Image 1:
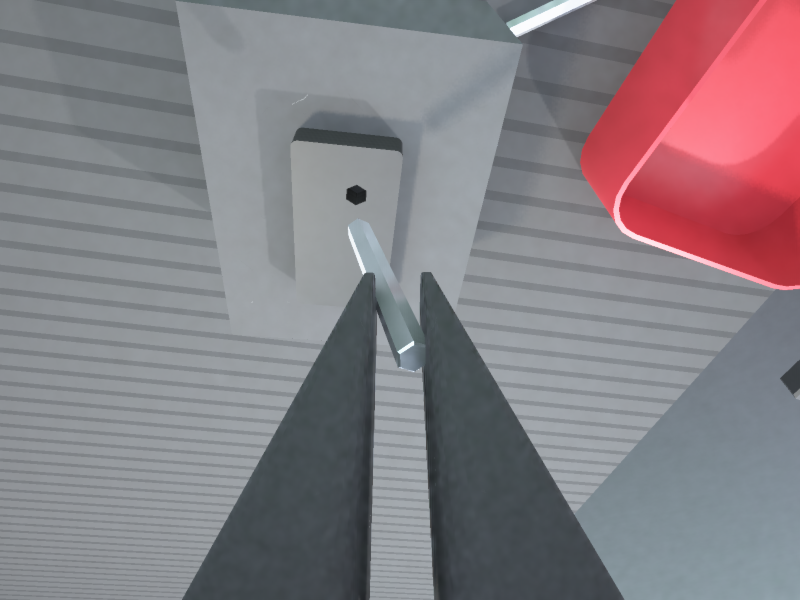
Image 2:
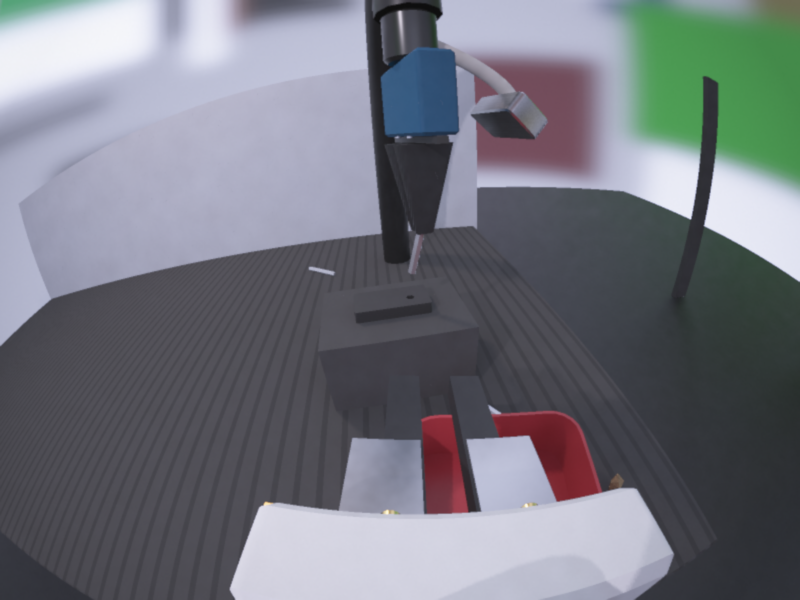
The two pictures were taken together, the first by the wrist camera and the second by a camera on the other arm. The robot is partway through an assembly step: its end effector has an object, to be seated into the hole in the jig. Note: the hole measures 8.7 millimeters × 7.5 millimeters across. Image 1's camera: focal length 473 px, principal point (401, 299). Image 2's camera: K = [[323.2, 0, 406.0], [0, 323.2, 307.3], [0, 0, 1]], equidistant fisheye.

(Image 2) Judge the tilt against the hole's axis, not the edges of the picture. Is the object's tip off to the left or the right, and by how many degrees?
The left, 13°
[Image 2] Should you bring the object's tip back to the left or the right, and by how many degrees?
The right, 13°
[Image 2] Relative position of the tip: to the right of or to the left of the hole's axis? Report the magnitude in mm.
3 mm right
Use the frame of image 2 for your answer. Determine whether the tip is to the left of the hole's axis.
no
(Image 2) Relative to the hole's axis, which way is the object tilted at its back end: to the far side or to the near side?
near side
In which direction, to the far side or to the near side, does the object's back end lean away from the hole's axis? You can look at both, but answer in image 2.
near side
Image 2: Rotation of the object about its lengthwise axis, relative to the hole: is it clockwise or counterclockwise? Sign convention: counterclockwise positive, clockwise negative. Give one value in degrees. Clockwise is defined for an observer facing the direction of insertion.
7
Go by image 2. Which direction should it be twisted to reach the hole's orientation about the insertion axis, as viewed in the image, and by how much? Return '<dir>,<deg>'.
clockwise,7
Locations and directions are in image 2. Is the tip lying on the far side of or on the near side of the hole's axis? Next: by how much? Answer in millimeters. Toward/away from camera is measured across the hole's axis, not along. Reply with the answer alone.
2 mm to the near side
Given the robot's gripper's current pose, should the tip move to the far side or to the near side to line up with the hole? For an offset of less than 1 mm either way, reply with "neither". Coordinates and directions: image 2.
far side
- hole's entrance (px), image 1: (356, 195)
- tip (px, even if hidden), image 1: (358, 229)
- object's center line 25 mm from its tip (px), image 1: (372, 261)
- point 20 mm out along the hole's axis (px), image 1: (352, 223)
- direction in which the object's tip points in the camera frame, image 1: [-0.23, -0.49, 0.84]
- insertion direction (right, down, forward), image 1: [-0.01, -0.65, 0.76]
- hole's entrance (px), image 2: (410, 297)
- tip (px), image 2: (411, 272)
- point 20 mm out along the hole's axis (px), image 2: (409, 279)
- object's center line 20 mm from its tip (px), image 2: (415, 254)
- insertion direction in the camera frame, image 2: [0.07, 0.86, 0.51]
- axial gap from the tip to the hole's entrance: 28 mm
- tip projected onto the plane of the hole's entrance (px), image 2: (413, 297)
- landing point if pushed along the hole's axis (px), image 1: (362, 188)
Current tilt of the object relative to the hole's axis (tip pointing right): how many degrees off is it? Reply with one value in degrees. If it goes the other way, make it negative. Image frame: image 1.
-11
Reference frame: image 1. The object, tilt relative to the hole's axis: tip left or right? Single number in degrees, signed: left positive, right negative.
11
